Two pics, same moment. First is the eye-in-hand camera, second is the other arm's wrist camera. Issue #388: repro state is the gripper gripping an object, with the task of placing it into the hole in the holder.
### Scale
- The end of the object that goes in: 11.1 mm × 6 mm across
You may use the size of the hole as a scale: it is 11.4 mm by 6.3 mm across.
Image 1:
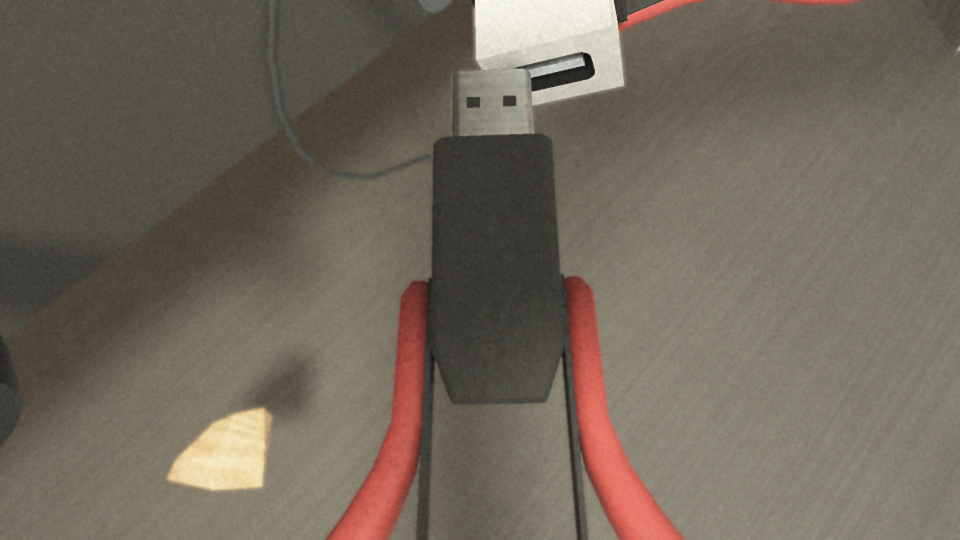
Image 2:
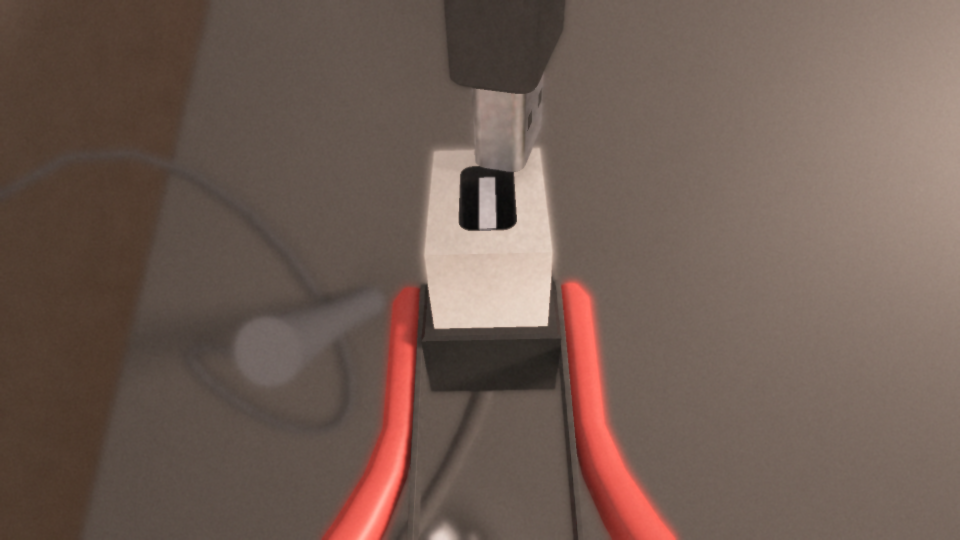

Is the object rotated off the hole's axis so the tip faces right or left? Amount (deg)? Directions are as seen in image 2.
0°
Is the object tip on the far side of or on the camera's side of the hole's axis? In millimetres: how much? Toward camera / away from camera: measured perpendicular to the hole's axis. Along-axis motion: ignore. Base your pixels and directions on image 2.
Far side, 8.4 mm
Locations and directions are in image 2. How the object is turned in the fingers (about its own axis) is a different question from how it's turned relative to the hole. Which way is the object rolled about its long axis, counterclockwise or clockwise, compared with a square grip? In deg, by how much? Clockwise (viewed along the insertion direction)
0°
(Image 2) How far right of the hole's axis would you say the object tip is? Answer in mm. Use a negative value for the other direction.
2.7
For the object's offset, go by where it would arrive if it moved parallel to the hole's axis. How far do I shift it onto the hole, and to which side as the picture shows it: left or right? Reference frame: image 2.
2.7 mm to the left
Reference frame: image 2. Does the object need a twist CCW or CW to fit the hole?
It needs a 17° twist CCW.
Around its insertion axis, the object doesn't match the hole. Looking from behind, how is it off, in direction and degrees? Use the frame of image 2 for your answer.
Clockwise by 17°
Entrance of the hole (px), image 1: (552, 73)
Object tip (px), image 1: (491, 82)
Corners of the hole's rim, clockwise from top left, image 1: (507, 69), (589, 49), (597, 77), (520, 94)
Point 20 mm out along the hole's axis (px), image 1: (561, 202)
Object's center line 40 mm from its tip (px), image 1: (498, 364)
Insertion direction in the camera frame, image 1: [-0.01, -0.95, 0.32]
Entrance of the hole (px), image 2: (487, 196)
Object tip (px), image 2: (509, 143)
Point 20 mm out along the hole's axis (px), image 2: (481, 19)
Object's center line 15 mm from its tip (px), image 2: (509, 20)
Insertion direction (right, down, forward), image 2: [0.04, 0.69, 0.72]
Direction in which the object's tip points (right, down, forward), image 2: [0.04, 0.69, 0.72]
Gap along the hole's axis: 1.2 mm
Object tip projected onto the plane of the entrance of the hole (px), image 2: (509, 152)
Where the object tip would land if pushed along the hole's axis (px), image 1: (490, 75)
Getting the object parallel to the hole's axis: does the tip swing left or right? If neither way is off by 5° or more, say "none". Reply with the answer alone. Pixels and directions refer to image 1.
none
